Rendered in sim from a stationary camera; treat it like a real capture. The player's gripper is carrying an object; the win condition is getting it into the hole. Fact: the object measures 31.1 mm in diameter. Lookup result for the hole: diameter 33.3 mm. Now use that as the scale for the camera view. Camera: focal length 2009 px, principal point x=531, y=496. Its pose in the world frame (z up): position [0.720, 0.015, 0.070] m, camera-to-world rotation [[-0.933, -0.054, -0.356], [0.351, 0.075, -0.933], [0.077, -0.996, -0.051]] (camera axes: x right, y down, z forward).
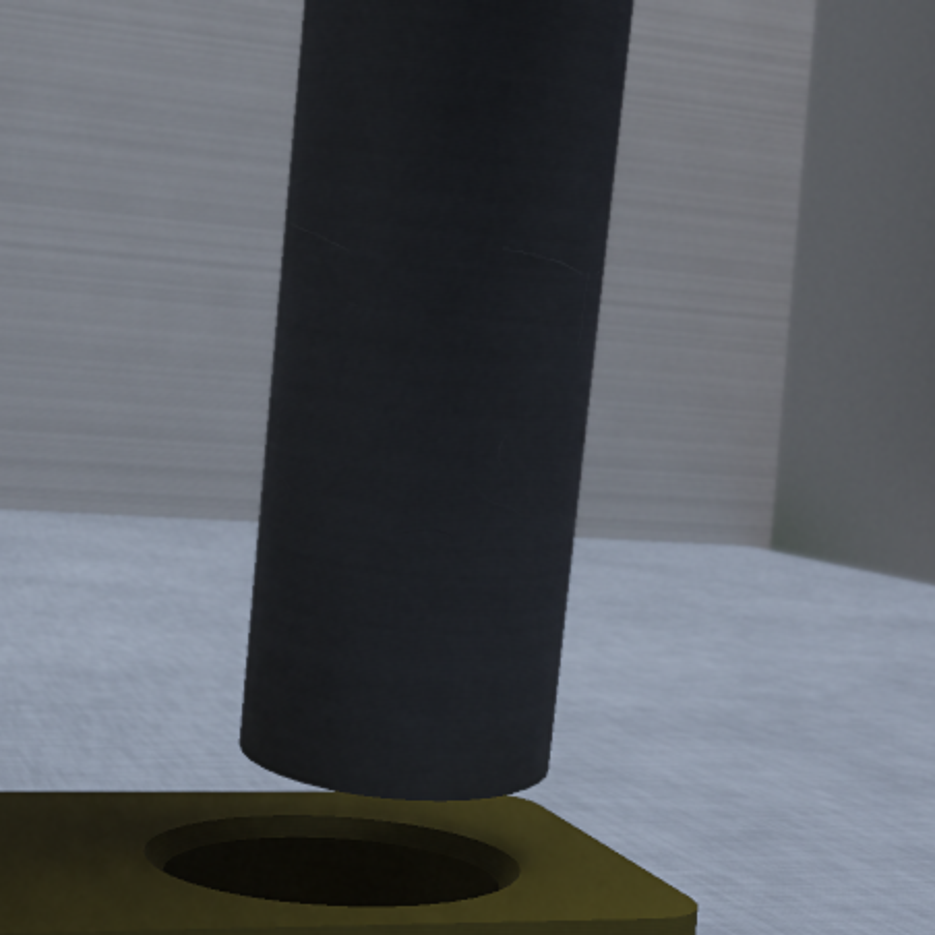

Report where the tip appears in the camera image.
x=394, y=752

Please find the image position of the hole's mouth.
x=333, y=857

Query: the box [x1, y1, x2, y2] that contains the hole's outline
[164, 819, 500, 901]

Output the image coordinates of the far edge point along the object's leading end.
x=396, y=713

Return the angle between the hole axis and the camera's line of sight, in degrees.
76.5°

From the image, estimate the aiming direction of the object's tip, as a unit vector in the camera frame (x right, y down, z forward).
[-0.11, 0.98, 0.14]

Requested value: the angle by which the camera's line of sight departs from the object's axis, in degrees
74.1°

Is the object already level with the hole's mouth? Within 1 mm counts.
no

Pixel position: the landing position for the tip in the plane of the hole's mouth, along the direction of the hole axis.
x=387, y=853

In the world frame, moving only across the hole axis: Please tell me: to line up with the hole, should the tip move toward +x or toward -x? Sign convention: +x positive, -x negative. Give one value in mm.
5.8

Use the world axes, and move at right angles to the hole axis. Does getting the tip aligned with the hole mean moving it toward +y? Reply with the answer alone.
yes

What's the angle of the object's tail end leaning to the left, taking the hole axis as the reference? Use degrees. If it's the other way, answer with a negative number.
-1.3

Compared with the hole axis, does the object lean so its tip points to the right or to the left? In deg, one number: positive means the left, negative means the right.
1.3

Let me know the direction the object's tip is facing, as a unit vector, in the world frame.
[-0.01, -0.10, -1.00]

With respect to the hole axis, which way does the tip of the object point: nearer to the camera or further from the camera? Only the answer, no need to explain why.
further

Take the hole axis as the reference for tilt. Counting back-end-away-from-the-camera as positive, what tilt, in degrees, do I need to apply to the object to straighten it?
5.4 degrees

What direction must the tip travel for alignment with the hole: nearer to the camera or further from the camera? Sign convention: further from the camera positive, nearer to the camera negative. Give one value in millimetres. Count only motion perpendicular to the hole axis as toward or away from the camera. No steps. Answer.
-2.7

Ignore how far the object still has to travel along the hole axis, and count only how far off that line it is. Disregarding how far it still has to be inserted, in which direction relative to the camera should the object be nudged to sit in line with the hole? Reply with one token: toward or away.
toward

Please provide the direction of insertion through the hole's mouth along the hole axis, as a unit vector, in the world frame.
[0.00, 0.00, -1.00]

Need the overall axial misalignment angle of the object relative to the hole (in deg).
5.6°
